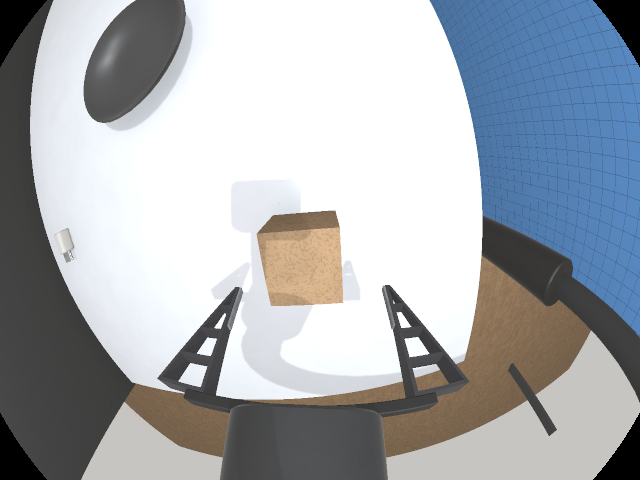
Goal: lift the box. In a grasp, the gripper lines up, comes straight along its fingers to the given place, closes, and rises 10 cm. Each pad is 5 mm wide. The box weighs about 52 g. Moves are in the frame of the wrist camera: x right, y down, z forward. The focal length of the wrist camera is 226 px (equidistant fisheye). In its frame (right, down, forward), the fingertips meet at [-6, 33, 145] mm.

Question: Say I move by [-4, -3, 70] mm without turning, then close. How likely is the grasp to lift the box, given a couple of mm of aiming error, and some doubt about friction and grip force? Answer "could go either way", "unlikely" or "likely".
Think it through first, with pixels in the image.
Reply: Open fingertips: [261, 271] and [358, 269]
Their height above the table: 13 mm
Way in: clear.
The fingers overlap it by 45 mm from their tips.
Width at the pads: 58 mm
Once gripped, the pads press on it head-on.
Weight: about 52 g
Center of mass: [304, 255]
The pads can hold that.
Answer: likely
